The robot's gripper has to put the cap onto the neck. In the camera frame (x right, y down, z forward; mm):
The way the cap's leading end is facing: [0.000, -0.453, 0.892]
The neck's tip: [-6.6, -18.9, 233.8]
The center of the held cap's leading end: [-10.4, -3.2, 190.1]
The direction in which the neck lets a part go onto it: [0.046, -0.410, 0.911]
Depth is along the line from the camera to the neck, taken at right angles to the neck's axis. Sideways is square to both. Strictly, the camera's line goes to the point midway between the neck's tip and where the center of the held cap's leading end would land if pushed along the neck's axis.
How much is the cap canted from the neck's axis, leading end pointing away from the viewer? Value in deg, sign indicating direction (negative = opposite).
-2
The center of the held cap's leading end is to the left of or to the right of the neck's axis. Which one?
Left
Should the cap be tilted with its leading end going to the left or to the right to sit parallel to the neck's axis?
Right
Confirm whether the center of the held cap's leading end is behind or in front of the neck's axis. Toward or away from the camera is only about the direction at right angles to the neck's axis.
In front
